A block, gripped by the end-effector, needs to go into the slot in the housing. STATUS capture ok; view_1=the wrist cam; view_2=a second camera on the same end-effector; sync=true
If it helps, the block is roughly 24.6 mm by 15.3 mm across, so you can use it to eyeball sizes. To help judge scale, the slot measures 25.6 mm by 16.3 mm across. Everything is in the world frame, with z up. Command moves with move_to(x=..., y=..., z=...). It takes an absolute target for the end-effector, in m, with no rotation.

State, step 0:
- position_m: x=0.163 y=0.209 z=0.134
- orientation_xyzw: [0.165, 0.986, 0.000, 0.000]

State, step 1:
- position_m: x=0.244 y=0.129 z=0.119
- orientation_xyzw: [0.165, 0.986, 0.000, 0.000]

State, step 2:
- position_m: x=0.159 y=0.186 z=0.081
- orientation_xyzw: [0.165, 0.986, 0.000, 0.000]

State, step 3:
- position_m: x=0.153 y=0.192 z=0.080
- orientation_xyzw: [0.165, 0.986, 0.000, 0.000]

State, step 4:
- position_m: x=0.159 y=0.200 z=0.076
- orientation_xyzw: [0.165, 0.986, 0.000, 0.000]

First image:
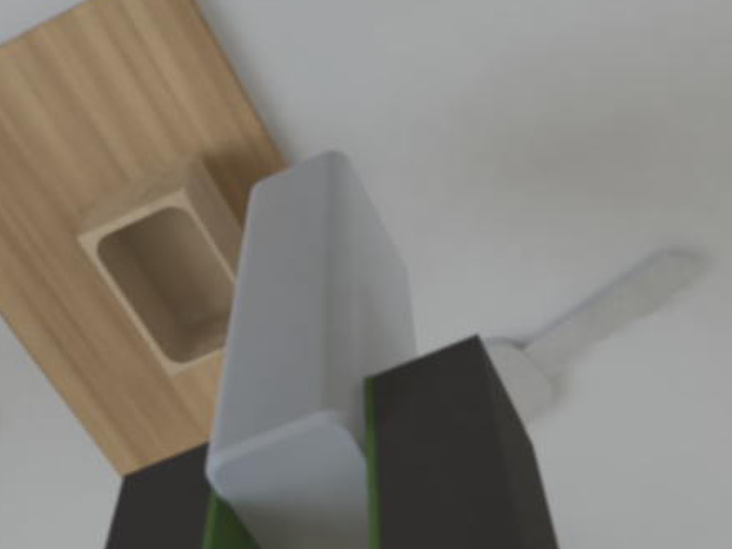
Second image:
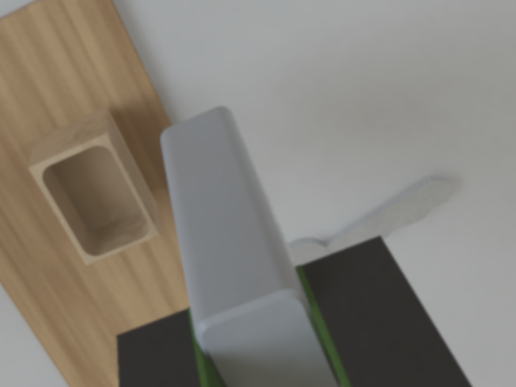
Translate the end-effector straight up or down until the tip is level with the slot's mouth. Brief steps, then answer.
Now at x=0.159 y=0.200 z=0.076
Move by x=0.000 y=0.000 z=-0.007
x: 0.159 + 0.000 = 0.159
y: 0.200 + 0.000 = 0.200
z: 0.076 - 0.007 = 0.069
Answer: move_to(x=0.159, y=0.200, z=0.069)
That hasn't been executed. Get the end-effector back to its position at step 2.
move_to(x=0.159, y=0.186, z=0.081)
